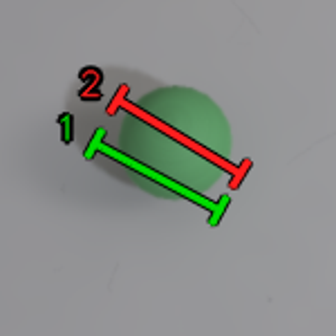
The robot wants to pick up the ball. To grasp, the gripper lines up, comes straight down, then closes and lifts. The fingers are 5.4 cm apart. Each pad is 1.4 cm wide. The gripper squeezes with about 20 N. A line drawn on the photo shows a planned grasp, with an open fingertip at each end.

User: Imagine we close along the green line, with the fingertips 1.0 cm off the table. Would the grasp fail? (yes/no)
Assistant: no
